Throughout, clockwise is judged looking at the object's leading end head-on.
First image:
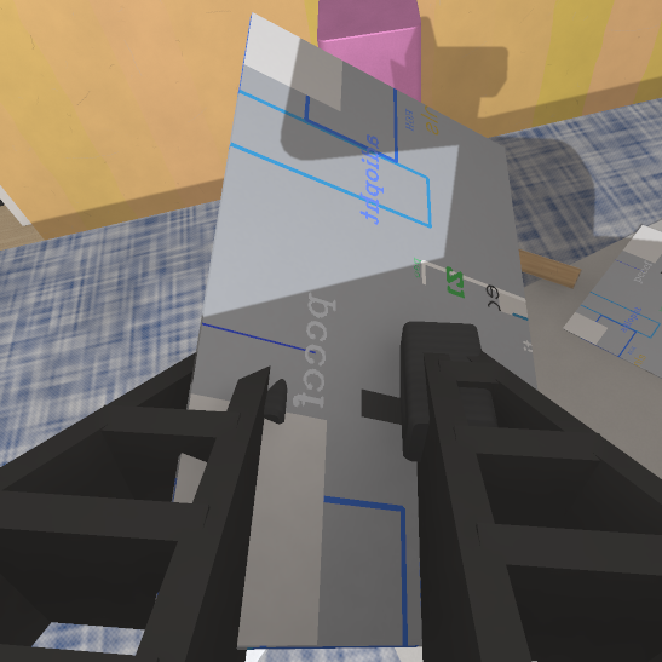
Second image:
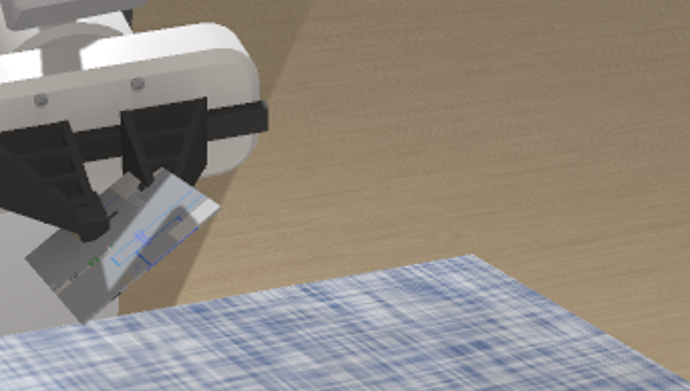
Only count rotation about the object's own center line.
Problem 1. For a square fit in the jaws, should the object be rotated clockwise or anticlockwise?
Clockwise
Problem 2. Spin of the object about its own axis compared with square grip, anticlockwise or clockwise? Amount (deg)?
30 degrees anticlockwise
